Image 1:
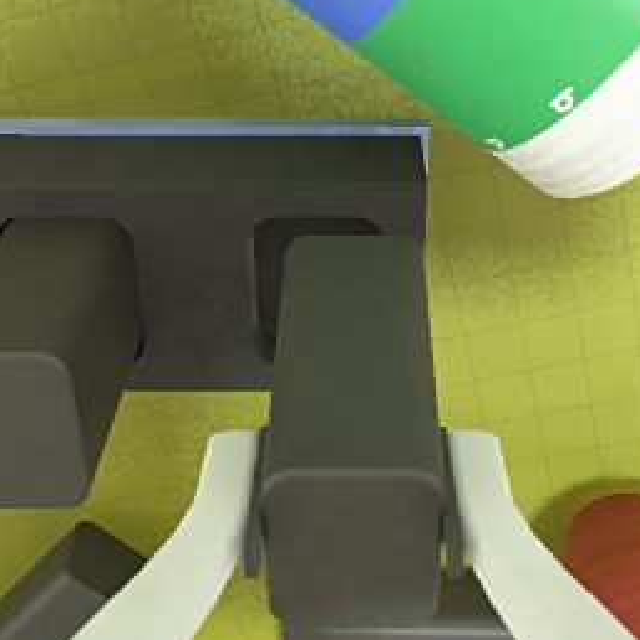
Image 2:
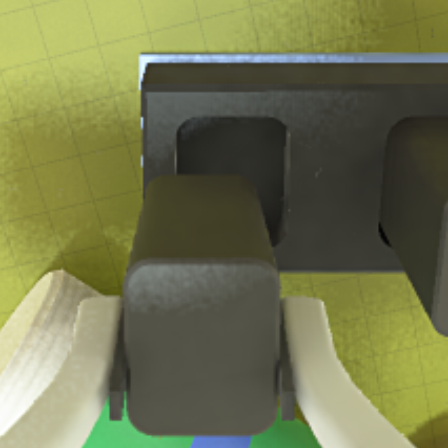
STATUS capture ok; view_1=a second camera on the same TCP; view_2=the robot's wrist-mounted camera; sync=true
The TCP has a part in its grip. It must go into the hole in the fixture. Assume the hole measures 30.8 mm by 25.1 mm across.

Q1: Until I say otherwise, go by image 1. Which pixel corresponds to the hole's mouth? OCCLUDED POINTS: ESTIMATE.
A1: (318, 294)
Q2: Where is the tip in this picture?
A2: (354, 307)
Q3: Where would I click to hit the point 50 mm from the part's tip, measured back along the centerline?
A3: (353, 508)
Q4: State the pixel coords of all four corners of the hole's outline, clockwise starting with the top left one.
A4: (245, 216), (387, 217), (384, 366), (254, 366)
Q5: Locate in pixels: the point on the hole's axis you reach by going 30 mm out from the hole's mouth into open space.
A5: (312, 377)
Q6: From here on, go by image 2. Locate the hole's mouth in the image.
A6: (231, 185)
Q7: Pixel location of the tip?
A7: (201, 241)
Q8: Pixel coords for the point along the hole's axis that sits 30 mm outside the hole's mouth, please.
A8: (236, 232)
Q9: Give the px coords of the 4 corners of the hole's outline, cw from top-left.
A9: (173, 116), (291, 116), (286, 250), (175, 250)
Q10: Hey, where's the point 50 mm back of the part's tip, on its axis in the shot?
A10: (201, 329)
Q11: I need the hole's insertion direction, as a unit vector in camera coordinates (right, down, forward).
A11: [0.00, -0.41, 0.91]
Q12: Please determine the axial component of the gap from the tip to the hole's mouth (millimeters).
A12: 17.8 mm
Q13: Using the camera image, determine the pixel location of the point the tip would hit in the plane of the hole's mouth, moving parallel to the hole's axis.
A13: (200, 213)
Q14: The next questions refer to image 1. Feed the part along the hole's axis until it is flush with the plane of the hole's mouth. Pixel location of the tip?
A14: (354, 262)
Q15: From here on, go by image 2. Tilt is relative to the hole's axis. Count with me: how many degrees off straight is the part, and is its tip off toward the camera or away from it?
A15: 5 degrees, away from the camera.
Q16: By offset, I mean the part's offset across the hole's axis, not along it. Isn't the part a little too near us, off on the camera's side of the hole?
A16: No
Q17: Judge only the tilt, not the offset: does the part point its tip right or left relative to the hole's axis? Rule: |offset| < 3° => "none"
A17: none
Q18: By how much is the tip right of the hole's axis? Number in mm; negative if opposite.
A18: -7.2
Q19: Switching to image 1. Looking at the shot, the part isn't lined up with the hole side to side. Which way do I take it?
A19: Left
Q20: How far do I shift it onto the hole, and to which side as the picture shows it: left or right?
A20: 6.5 mm to the left
